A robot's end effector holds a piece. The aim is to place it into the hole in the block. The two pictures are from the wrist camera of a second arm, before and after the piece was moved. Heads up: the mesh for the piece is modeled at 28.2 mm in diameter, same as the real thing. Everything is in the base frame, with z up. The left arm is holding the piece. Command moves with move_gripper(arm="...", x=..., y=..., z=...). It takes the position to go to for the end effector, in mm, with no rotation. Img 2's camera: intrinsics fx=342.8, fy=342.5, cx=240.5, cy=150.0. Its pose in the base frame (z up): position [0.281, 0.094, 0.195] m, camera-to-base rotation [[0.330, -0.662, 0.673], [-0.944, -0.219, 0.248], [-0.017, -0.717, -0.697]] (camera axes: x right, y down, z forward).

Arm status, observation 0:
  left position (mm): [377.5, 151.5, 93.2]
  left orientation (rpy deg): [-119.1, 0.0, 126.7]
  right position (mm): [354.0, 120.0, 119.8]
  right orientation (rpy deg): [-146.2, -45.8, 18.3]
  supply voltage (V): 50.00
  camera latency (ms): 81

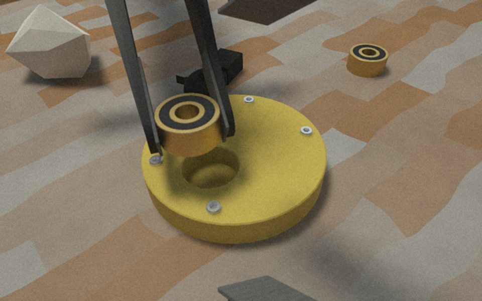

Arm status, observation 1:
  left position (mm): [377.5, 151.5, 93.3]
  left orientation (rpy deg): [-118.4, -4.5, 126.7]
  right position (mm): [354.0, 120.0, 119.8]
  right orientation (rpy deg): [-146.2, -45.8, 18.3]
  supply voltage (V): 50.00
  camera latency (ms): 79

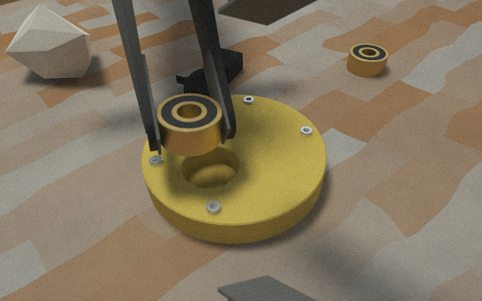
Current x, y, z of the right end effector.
[354.0, 120.0, 119.8]
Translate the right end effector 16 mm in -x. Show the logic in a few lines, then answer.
Now at [354.0, 120.0, 119.8]
Move by [-16.0, 0.0, 0.0]
x: 354.0 - 16.0 = 338.0
y: 120.0 + 0.0 = 120.0
z: 119.8 + 0.0 = 119.8
=> move_gripper(arm="right", x=338.0, y=120.0, z=119.8)
